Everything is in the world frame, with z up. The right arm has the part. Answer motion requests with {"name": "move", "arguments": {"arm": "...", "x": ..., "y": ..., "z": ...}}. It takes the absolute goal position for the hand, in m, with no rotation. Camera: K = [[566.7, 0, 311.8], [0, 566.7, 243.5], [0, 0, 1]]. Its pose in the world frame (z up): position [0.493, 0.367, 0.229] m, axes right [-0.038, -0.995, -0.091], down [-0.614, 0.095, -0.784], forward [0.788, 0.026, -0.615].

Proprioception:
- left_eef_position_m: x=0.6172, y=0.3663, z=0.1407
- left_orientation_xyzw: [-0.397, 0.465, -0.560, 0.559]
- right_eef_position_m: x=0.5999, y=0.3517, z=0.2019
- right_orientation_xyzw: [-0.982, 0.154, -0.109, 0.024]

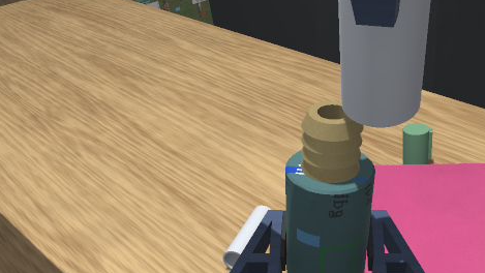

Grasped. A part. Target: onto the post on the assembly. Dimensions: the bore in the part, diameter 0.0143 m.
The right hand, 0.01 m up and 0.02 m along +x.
{"name": "move", "arguments": {"arm": "right", "x": 0.6199, "y": 0.3517, "z": 0.2119}}
